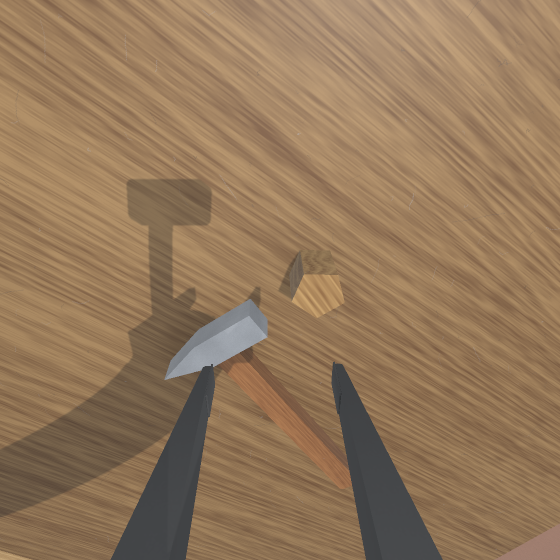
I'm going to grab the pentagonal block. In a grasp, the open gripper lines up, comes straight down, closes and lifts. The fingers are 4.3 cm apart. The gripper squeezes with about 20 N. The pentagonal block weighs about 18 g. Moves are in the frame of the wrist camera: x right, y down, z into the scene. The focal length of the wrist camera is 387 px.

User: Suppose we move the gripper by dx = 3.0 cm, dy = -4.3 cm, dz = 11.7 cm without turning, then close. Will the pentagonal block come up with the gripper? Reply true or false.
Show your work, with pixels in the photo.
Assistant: Open fingertips: (289, 266) and (353, 265)
Their height above the table: 2.4 cm
Way in: clear.
The fingers overlap it by 1.3 cm from their tips.
Width at the pads: 2.4 cm
Once gripped, the pads press on it about 20° from head-on.
Weight: about 18 g
Center of mass: (316, 281), 1.4 cm horizontally from the middle of where it's gripped
The pads can hold that.
Answer: true
